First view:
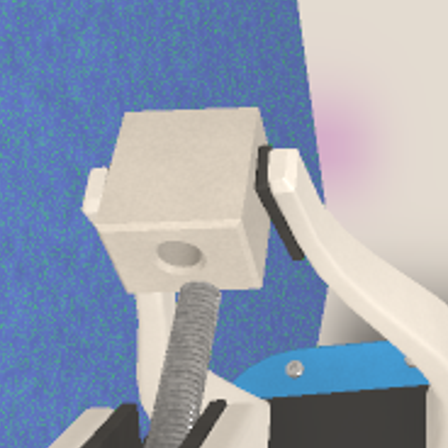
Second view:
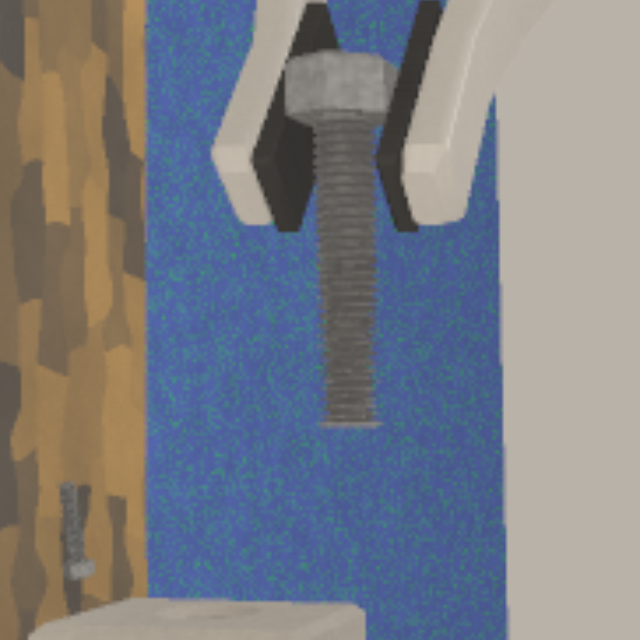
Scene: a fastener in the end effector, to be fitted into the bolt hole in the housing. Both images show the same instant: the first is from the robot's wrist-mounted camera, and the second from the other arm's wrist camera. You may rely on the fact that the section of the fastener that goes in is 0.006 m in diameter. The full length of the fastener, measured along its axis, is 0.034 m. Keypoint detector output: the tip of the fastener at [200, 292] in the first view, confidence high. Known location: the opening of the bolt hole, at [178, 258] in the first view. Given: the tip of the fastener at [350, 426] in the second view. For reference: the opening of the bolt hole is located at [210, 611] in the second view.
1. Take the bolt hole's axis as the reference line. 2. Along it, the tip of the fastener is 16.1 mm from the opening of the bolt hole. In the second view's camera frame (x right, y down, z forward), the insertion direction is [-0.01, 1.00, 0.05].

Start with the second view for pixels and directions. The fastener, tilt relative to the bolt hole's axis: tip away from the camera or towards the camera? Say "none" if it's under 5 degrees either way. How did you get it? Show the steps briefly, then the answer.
If it were straight, the fastener would be seen about 89° from end-on
It's seen about 89° from end-on
Its back end leans 89 - 89 = 0°
Final answer: none

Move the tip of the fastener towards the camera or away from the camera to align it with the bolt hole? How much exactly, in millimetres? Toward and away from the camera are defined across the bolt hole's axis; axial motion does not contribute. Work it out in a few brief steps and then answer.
The second view: tip at [350, 426], bolt hole at [210, 611]
The first view: tip at [200, 292], bolt hole at [178, 258]
Let g be the gap along the axis, d the offset away from the second view's camera, and s the offset to the right in the second view
s ≈ 12.3 mm
In the second view it looks 17.1 mm out along the axis: 0.99 g + 0.14 d - 0.01 s = 17.1
In the first view it looks 3.9 mm across the axis (right is positive): -0.65 d + 0.76 s = 3.9
Solving: g = 16.2 mm, d = 8.4 mm
Final answer: towards, 8.4 mm

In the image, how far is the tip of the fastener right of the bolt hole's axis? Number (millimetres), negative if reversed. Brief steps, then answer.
Tip at [350, 426], bolt hole at [210, 611]
Gap along the axis ≈ 16.1 mm
Pushed straight in, it lands at [349, 596]
Its miss has a component of 139.3 px right
Scale that way ≈ 11.29 px/mm
Offset = 139.3 / 11.29 = 12.3 mm
Final answer: 12.3

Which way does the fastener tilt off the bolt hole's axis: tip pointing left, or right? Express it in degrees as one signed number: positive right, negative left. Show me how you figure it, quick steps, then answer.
Tip at [350, 426]
30 mm back along its center line: [344, 105]
If it were straight, that would be at [350, 105]
The difference has a component of 6.6 px left
At about 10.93 px/mm, that's 6.6 / 10.93 = 0.6 mm
Its back end leans asin(0.6 / 30) = 1° that way, so its tip points right
Final answer: 1
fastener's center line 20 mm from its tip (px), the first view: [175, 417]
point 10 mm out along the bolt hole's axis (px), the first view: [168, 309]
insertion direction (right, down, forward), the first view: [-0.03, -0.76, 0.64]
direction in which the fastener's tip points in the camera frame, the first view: [-0.01, -0.77, 0.64]
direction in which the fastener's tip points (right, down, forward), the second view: [0.01, 1.00, 0.05]
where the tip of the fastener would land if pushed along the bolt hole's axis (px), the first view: [216, 206]
